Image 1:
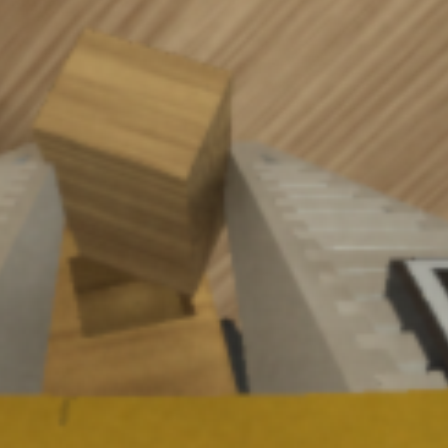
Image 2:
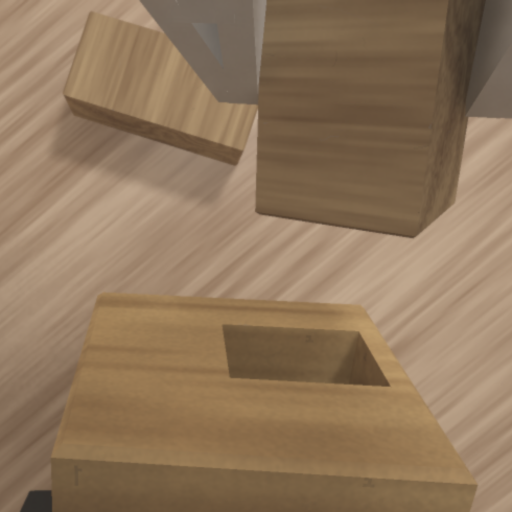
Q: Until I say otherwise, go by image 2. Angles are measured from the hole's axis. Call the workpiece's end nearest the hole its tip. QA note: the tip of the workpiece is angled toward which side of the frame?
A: Right
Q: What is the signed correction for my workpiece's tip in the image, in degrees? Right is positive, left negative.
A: -4.0°
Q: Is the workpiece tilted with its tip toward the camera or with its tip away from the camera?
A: It's tilted 1.5° with its tip away from the camera.
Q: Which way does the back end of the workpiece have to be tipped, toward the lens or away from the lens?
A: Away from the lens
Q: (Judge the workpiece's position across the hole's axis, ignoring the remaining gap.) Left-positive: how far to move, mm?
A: 3.9 mm
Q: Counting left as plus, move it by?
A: 3.9 mm
